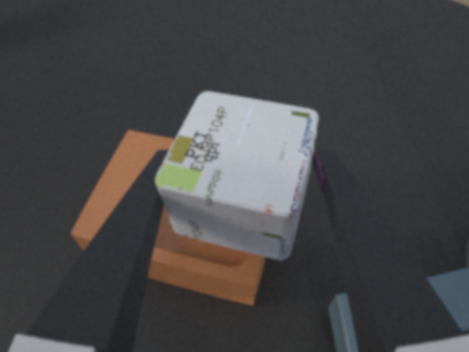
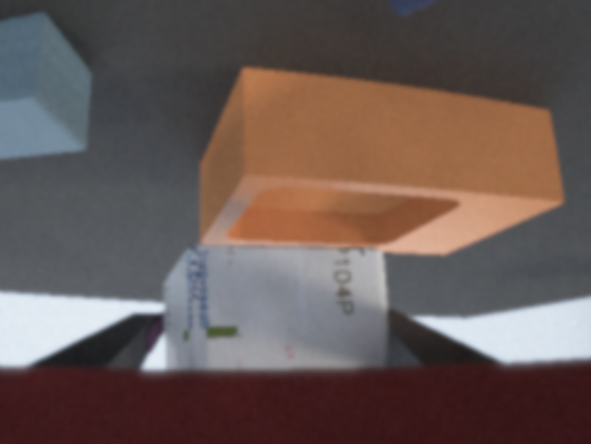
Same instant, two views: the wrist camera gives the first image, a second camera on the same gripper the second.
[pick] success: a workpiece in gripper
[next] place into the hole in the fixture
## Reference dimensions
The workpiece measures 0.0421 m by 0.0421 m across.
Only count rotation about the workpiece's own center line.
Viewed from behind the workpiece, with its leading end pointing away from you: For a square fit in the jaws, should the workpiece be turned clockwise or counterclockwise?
Counterclockwise

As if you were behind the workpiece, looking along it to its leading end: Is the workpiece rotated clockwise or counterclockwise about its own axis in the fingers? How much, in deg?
16.2° clockwise

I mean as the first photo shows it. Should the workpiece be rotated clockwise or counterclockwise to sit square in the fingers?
Counterclockwise
